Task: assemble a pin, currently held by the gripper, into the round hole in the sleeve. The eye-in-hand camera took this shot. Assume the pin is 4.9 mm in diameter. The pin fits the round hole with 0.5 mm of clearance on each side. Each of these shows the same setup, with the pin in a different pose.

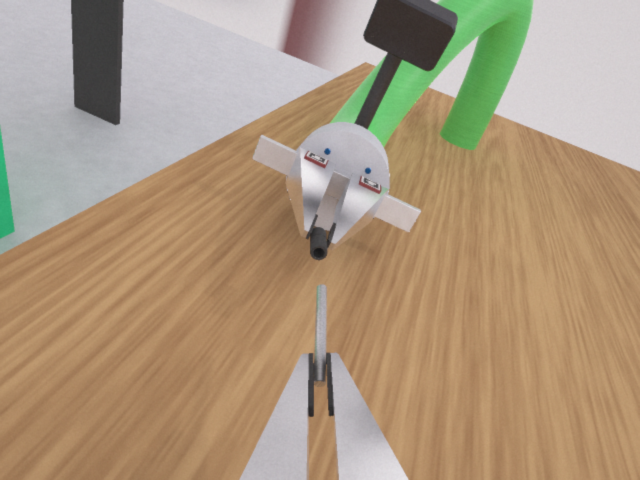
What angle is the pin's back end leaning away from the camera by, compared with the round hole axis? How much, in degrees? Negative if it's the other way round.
13
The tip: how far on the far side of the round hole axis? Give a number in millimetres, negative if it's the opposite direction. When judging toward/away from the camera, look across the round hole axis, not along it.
3
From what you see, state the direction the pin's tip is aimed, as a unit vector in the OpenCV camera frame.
[0.02, -0.65, 0.76]
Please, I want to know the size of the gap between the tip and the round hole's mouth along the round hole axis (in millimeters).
28 mm

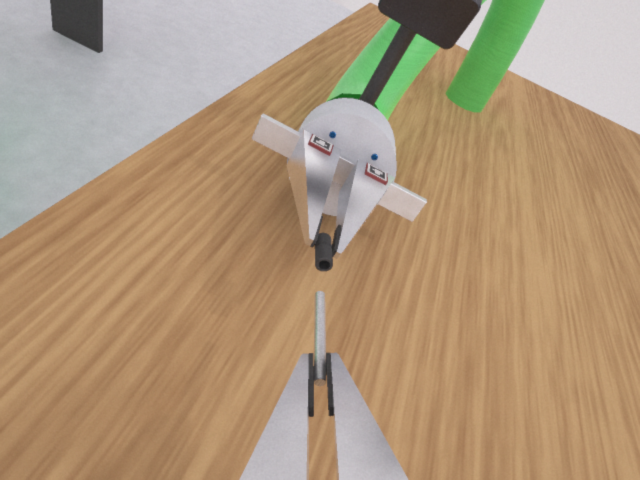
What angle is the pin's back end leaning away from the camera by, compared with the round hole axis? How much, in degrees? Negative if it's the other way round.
-2
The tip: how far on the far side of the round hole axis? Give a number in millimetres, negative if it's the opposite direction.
4
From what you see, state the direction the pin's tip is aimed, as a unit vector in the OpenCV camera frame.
[0.00, -0.56, 0.83]
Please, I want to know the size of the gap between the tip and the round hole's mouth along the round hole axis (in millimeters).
17 mm

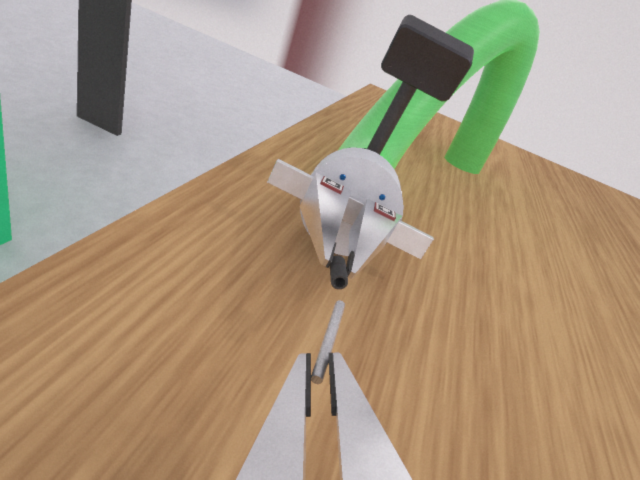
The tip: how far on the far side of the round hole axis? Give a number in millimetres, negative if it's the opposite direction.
-1
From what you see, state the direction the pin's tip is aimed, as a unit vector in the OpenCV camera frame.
[0.22, -0.43, 0.87]
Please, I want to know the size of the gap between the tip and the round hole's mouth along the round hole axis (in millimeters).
21 mm

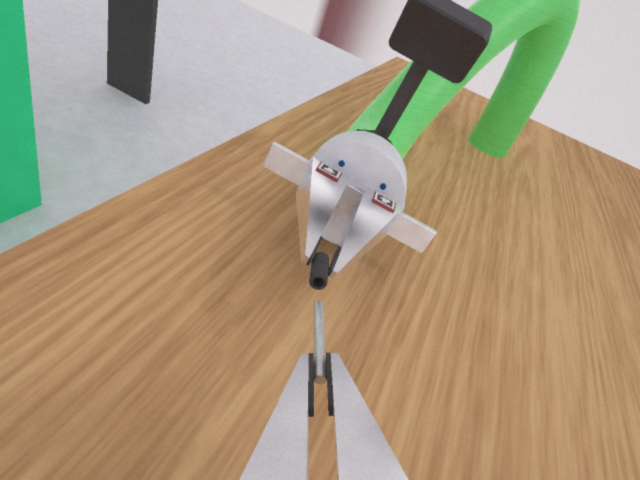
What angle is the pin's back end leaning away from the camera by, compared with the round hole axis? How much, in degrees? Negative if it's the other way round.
-4
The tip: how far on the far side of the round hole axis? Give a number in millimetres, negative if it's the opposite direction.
7
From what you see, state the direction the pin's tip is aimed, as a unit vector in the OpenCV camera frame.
[-0.02, -0.43, 0.90]
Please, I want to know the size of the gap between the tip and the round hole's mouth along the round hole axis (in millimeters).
8 mm

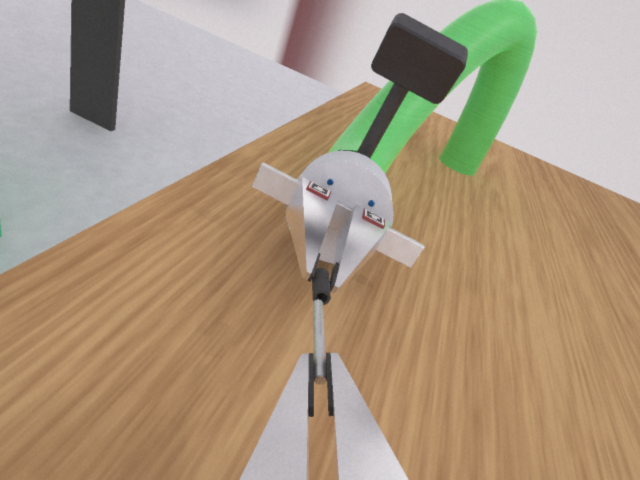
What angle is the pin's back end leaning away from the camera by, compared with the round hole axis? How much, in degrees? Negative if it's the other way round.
0
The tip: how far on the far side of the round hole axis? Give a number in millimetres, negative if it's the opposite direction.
-1
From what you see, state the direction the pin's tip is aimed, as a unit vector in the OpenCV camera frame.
[-0.03, -0.44, 0.90]
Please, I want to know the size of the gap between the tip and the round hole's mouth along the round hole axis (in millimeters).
6 mm

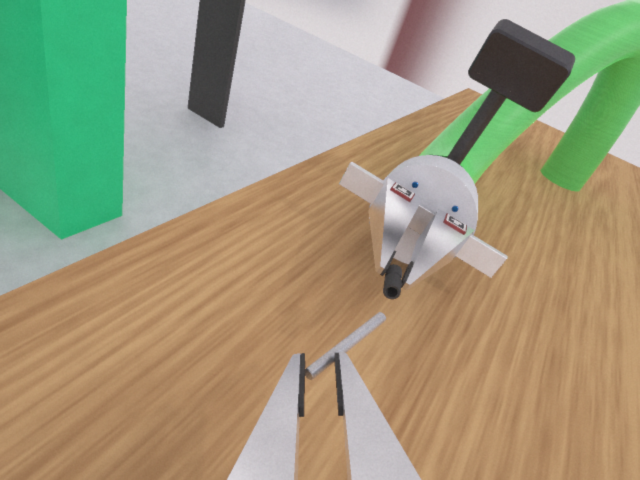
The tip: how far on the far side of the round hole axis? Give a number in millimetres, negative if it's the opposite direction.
-2
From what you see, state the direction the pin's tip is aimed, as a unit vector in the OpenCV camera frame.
[0.66, -0.32, 0.68]
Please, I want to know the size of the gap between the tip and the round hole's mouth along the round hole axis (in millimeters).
26 mm

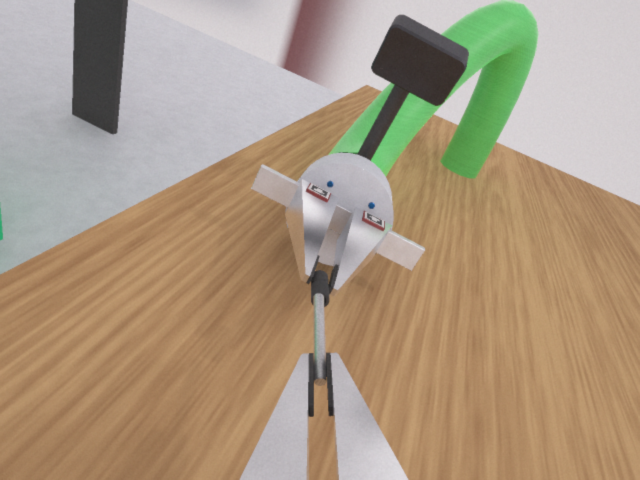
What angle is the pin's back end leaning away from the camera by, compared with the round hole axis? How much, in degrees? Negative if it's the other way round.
6
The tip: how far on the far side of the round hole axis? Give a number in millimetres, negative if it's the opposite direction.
-4
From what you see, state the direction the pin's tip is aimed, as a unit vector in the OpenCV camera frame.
[-0.02, -0.53, 0.85]
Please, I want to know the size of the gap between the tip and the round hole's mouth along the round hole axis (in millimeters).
3 mm

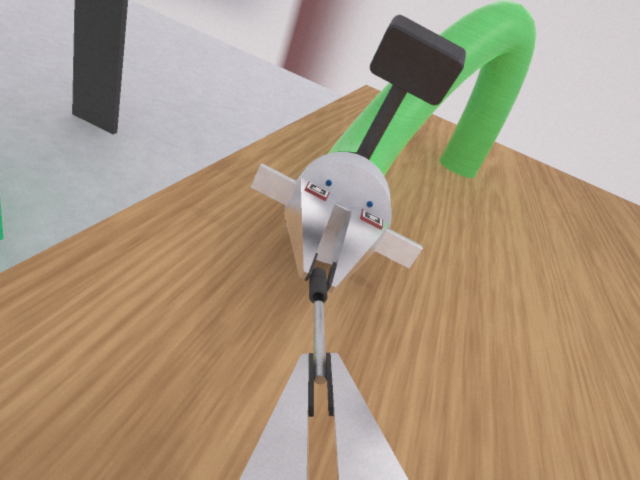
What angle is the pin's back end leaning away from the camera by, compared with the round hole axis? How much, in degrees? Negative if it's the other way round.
0
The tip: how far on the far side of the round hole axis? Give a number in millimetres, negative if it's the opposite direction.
0
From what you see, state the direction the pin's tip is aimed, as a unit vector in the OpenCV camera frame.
[-0.02, -0.43, 0.90]
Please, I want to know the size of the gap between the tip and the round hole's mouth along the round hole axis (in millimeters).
6 mm
